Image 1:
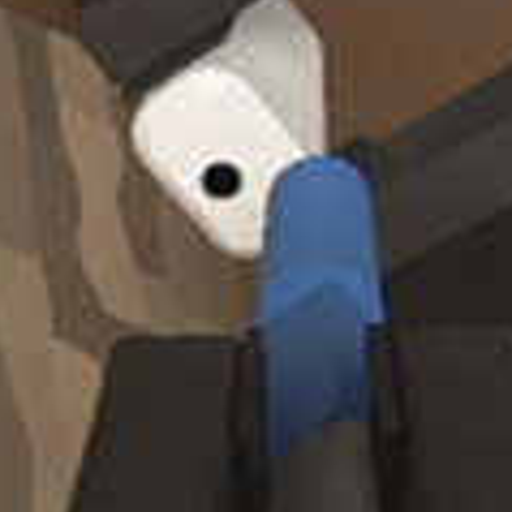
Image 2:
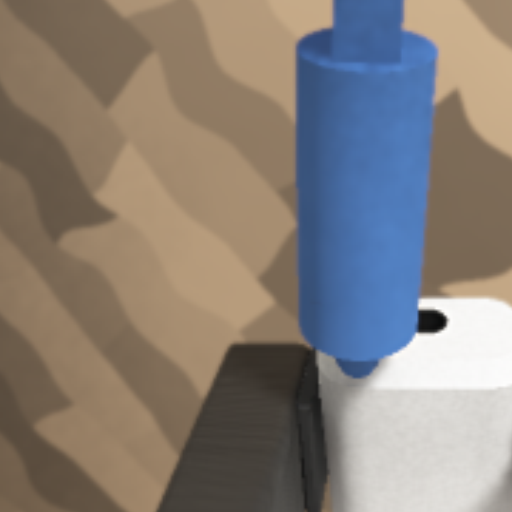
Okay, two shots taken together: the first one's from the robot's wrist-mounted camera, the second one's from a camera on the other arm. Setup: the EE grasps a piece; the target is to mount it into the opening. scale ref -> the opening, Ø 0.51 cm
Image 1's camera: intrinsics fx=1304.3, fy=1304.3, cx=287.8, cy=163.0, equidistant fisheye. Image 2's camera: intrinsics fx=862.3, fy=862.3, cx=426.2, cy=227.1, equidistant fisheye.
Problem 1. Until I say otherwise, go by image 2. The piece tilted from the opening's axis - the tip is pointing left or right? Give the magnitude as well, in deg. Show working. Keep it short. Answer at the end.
Tip at (357, 367)
30 mm back along its center line: (365, 97)
If it were straight, that would be at (343, 92)
The difference has a component of 22.0 px right
At about 11.63 px/mm, that's 22.0 / 11.63 = 1.9 mm
Its rear end leans asin(1.9 / 30) = 4° that way, so its tip points left
So: Left, 4 degrees
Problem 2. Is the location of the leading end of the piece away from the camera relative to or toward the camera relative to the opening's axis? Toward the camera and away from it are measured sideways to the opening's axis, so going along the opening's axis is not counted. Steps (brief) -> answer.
Image 2: tip at (357, 367), opening at (425, 321)
Image 1: tip at (318, 185), opening at (221, 180)
Let g be the gap along the axis, d the offset away from image 2's camera, and s the offset to the right in image 2
s ≈ -7.5 mm
In image 2 it looks -4.8 mm out along the axis: 0.82 g + 0.58 d + 0.03 s = -4.8
In image 1 it looks 11.2 mm across the axis (right is positive): -0.67 d - 0.74 s = 11.2
Solving: g = 0.4 mm, d = -8.4 mm
So: Toward
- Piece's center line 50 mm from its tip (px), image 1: (319, 408)
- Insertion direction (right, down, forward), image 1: [0.01, -0.42, 0.91]
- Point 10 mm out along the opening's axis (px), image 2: (425, 244)
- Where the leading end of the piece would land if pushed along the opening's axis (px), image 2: (357, 369)
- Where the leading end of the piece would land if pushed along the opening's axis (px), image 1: (318, 184)
